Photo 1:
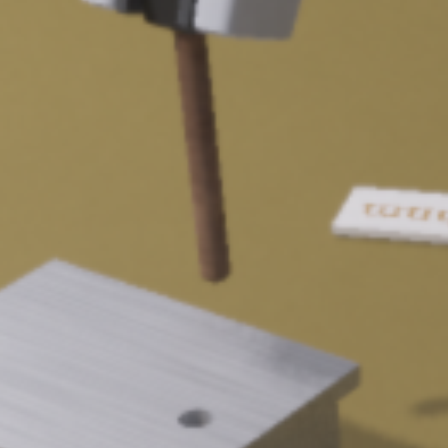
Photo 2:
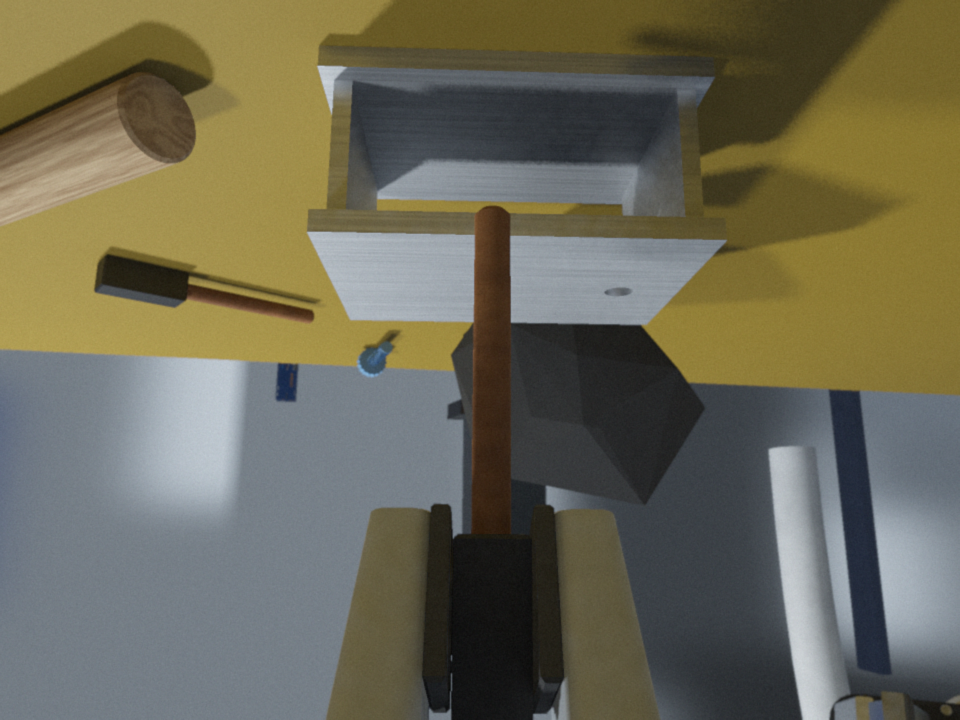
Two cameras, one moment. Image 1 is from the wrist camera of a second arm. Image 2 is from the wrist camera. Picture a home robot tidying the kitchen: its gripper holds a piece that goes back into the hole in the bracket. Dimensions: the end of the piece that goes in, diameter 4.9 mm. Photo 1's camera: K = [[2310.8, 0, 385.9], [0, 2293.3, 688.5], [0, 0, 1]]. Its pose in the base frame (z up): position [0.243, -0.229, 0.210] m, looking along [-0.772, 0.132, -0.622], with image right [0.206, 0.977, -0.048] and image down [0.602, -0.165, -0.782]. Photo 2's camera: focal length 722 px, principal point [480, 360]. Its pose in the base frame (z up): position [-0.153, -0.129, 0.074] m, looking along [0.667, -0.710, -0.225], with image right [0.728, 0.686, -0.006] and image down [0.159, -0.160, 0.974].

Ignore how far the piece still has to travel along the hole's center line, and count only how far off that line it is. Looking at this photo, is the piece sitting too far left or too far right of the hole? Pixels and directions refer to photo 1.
It's sitting too far right.
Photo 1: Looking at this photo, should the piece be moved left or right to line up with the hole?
It should be moved left.
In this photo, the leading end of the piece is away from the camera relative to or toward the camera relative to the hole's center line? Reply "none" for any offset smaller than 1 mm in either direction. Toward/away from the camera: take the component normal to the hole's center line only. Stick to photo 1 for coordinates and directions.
Away
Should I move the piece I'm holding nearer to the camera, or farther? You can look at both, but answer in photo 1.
I should move it nearer.
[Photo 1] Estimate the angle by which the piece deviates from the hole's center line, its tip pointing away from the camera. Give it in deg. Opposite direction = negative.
0
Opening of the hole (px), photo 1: [195, 418]
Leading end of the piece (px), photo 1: [216, 277]
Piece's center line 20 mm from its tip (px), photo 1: [203, 163]
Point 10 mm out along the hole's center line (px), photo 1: [189, 359]
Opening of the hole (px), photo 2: [618, 291]
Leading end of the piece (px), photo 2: [492, 210]
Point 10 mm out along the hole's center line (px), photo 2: [620, 344]
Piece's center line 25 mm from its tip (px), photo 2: [491, 389]
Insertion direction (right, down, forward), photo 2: [0.01, -0.97, 0.23]
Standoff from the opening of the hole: 0 mm
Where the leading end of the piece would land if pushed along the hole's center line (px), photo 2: [492, 209]
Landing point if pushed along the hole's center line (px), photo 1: [216, 278]
